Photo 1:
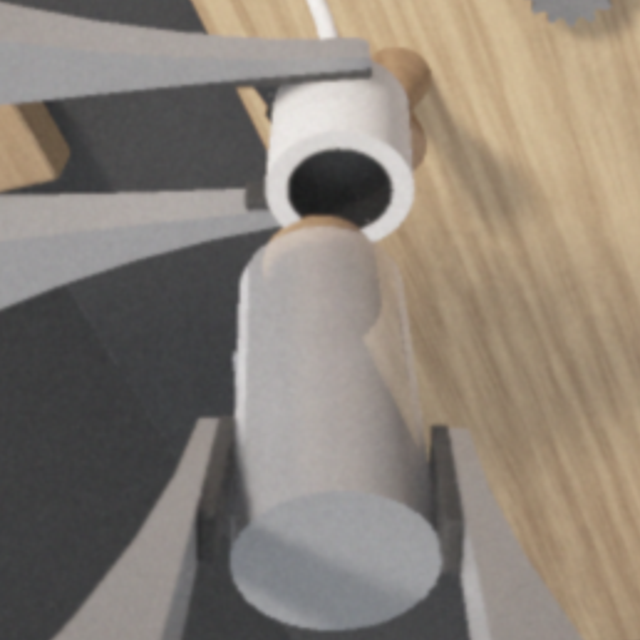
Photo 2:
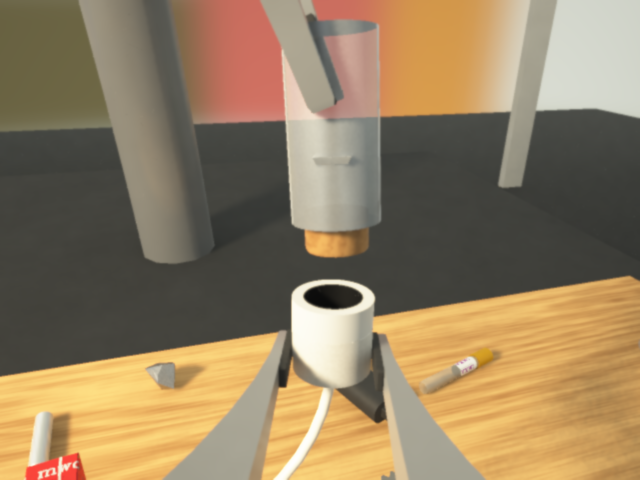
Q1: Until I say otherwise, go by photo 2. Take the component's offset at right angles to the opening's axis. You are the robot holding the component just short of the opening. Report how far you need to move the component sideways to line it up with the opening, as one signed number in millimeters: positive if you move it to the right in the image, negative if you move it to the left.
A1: -1 mm
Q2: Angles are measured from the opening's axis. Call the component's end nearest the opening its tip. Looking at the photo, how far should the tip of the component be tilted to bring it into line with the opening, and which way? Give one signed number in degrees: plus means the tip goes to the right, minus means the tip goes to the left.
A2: -3°
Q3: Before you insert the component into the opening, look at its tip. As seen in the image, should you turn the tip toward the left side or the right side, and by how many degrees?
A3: The left side, 3 degrees
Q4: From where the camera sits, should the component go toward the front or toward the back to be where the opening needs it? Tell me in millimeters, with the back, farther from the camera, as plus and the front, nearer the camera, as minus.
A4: +3 mm
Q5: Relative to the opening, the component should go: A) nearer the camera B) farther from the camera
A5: B
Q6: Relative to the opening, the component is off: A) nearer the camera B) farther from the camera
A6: A
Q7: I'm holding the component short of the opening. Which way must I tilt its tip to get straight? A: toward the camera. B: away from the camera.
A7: B
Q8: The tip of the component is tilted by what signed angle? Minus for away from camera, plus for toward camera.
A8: +3°
